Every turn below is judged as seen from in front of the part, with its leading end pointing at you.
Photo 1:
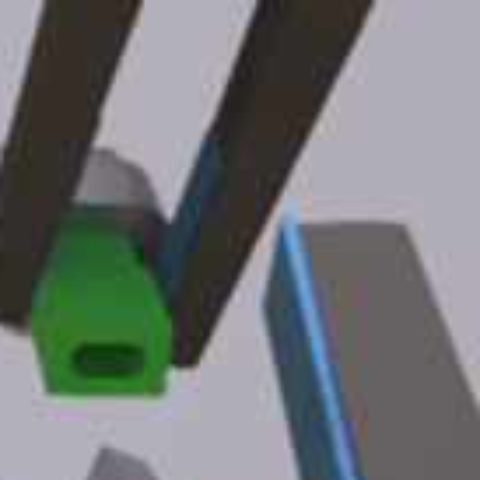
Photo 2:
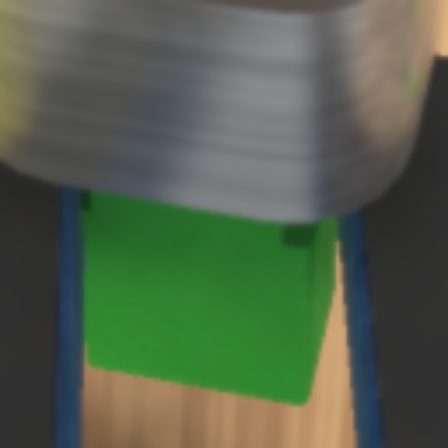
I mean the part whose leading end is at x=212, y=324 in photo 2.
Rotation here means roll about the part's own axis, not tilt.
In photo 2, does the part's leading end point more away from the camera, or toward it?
away
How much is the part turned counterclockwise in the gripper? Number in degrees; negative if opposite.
15
